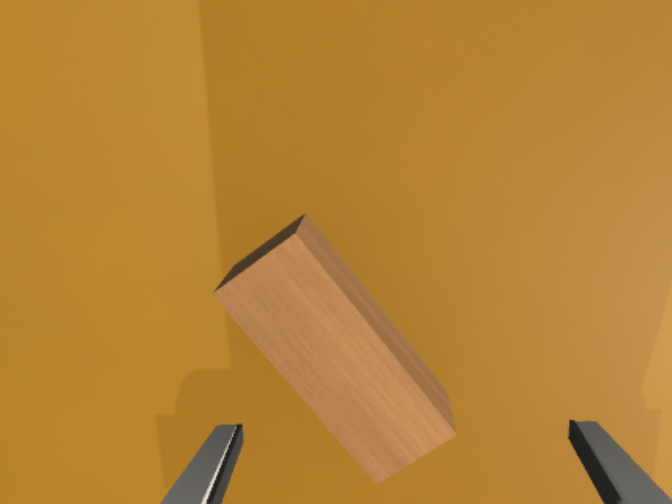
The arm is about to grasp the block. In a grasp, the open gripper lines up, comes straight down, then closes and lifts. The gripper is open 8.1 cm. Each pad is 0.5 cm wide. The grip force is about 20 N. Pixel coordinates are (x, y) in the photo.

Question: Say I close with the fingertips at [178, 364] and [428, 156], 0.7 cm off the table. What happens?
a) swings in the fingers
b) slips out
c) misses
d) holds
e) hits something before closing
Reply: d
